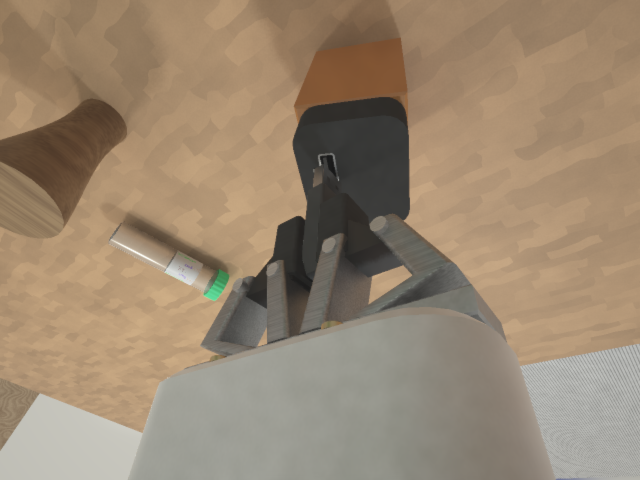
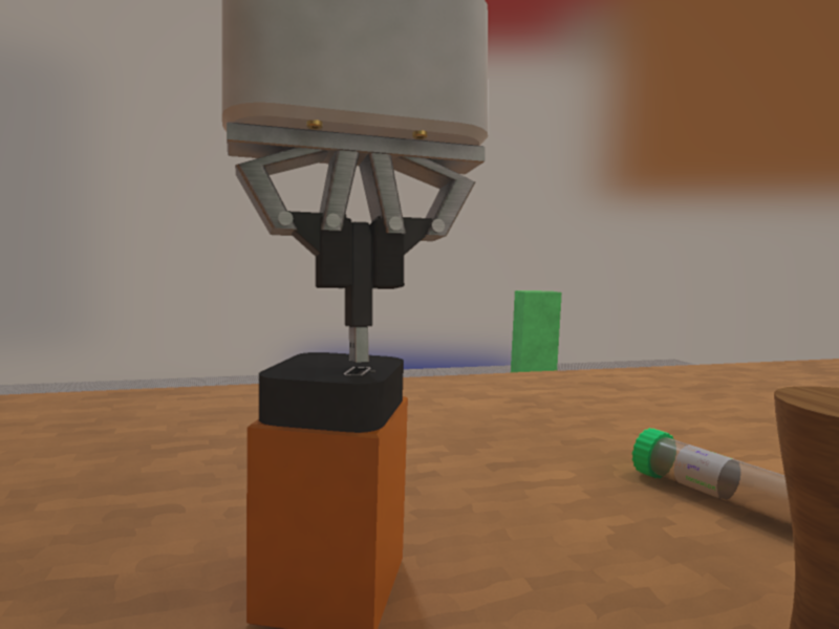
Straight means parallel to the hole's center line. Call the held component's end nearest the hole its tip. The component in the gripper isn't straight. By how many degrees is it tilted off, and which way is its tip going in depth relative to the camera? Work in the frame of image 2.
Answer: 7°, tip toward the camera

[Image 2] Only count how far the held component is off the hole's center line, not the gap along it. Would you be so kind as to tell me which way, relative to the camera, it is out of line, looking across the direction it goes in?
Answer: Away from the camera

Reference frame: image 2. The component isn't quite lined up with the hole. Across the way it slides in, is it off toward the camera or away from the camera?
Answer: away
